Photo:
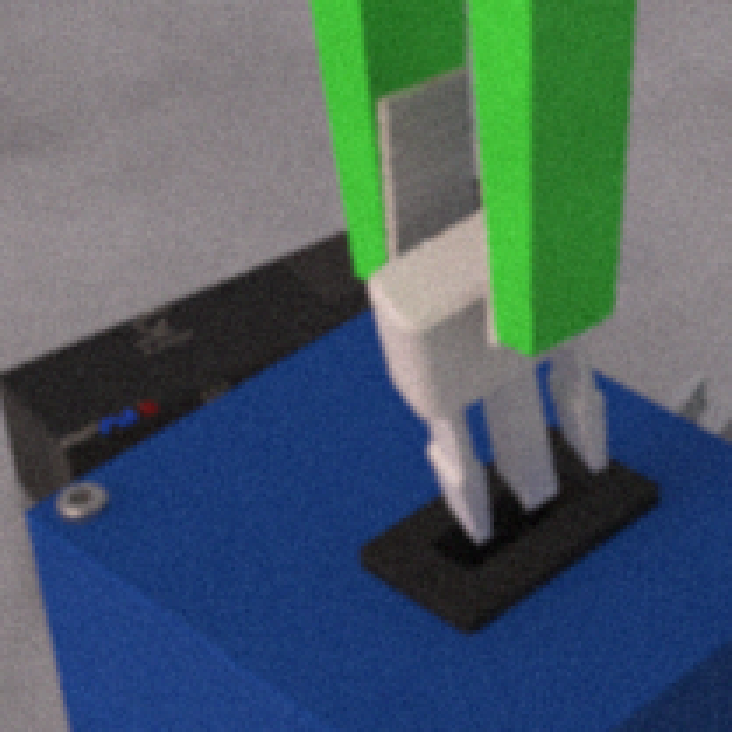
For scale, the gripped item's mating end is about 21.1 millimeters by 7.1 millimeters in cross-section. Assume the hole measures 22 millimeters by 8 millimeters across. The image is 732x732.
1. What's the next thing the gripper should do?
Tilt the gripped item's back end 4° to the right and 19° further from the camera, pivoting on its tip. Turn it 14° anticlockwise, as seen from its back end. Move the gripped item 2.5 mm to the left and 8.4 mm further from the camera. Then guide it straight in.

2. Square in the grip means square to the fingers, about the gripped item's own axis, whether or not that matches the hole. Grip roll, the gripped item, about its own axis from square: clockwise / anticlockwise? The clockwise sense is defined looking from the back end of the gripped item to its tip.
Clockwise

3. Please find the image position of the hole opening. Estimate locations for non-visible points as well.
(510, 516)

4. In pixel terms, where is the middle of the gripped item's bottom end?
(528, 483)

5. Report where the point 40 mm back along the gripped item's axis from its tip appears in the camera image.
(489, 290)

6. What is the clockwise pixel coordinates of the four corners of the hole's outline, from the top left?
(426, 545), (549, 463), (593, 488), (470, 572)

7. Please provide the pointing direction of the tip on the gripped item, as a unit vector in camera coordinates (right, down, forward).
[0.09, 0.61, 0.78]

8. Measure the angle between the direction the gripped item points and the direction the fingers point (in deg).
26°

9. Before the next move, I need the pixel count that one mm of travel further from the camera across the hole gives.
5.0

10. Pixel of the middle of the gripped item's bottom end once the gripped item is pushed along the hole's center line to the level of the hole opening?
(533, 557)
